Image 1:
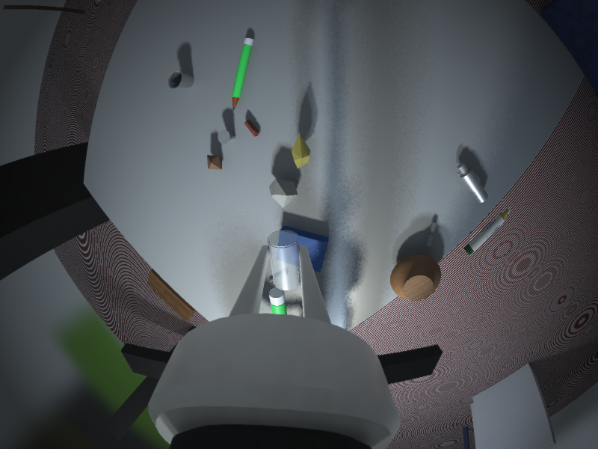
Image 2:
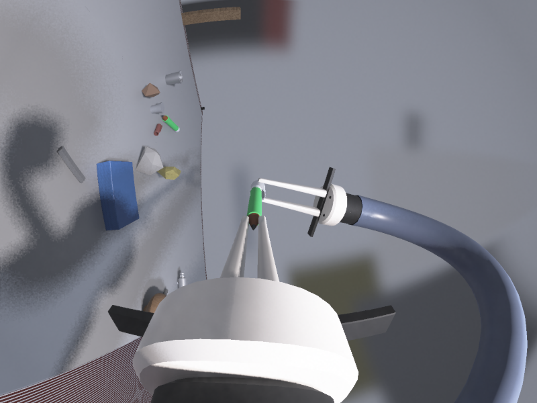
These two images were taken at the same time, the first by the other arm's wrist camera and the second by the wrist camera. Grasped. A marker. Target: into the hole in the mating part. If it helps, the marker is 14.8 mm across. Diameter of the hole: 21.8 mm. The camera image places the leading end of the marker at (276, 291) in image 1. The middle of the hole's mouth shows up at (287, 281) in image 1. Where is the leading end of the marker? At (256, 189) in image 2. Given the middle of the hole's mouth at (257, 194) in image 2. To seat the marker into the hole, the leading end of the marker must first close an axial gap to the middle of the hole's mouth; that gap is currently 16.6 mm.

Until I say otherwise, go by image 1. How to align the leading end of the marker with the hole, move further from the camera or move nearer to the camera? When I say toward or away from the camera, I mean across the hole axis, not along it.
nearer

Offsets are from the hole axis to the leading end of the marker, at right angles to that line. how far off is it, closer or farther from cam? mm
farther, 6 mm
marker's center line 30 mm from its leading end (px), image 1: (279, 312)
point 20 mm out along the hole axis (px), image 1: (288, 297)
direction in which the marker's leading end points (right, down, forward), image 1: [-0.05, -0.88, -0.48]
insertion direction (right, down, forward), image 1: [-0.05, -0.88, -0.48]
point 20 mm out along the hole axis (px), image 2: (257, 198)
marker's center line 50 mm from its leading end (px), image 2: (255, 201)
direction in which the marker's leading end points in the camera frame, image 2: [-0.02, -0.33, 0.94]
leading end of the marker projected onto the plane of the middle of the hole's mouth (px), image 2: (256, 186)
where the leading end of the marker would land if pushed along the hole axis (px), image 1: (274, 278)
